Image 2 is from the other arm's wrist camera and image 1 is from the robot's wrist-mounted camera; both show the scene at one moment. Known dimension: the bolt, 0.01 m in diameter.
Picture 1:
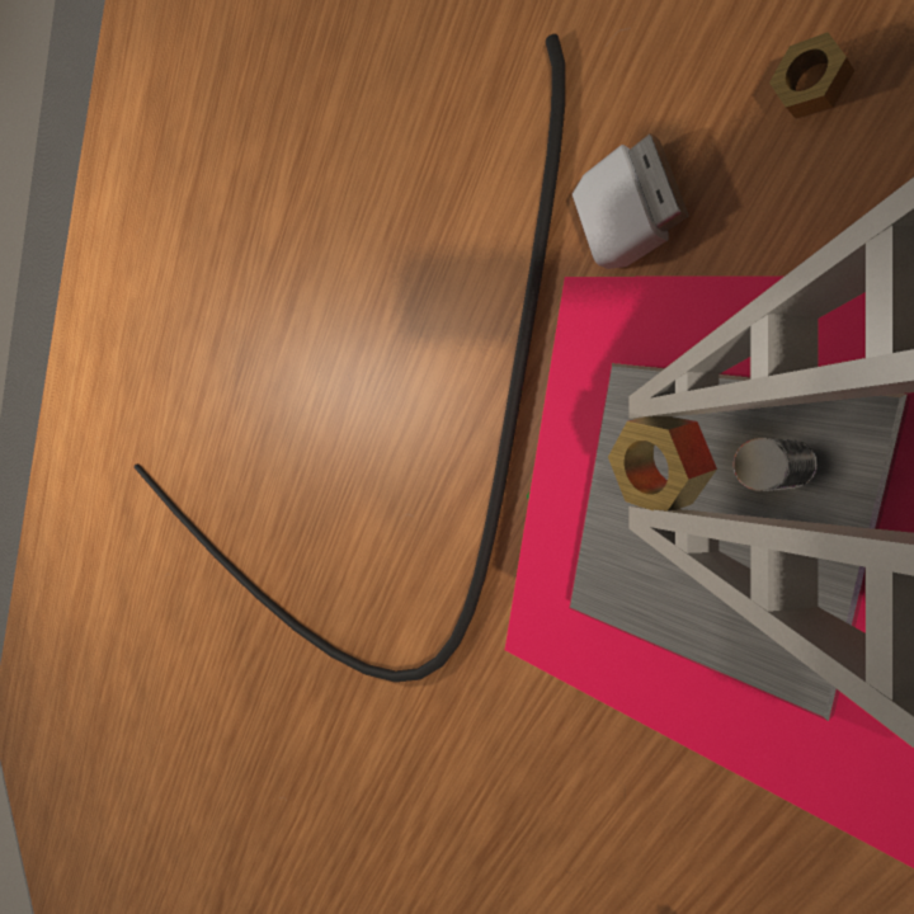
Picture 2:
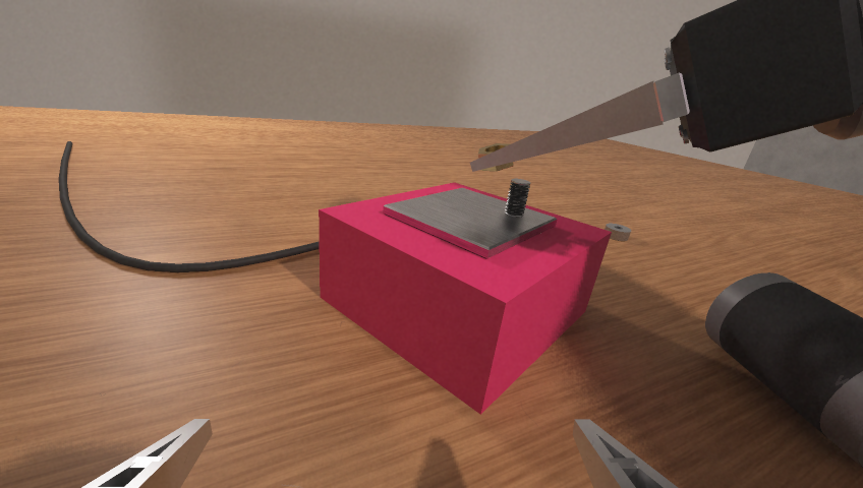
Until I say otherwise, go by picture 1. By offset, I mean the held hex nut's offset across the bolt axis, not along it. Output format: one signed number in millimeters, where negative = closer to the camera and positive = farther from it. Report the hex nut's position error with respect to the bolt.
13.7
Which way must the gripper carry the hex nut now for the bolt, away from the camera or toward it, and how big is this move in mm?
Toward the camera, 13.7 mm.
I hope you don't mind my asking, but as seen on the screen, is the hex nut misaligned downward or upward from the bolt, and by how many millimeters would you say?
Upward, 1.2 mm
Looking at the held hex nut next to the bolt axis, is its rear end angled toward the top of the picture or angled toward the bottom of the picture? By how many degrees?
down, 12.4°
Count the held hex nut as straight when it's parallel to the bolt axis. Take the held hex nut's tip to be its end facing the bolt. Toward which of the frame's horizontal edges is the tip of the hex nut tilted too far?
Toward the top edge
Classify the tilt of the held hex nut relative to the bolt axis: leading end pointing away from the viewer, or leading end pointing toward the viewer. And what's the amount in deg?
toward, 12.8°
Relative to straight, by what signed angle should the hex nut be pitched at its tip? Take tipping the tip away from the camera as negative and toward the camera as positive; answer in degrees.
-12.8°
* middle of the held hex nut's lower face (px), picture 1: (675, 457)
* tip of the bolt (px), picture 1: (759, 464)
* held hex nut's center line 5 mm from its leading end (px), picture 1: (658, 463)
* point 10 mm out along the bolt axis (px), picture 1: (737, 464)
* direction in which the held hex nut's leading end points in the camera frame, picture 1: [0.83, -0.21, 0.52]
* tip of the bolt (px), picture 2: (520, 181)
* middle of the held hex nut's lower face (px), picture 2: (497, 165)
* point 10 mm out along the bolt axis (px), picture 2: (525, 160)
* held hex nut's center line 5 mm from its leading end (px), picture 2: (496, 155)
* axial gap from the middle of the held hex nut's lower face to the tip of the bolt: 4.7 mm
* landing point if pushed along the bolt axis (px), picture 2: (495, 174)
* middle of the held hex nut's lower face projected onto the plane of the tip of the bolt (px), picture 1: (686, 458)
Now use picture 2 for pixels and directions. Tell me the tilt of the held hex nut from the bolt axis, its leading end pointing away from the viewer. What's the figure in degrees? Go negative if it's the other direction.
8.5
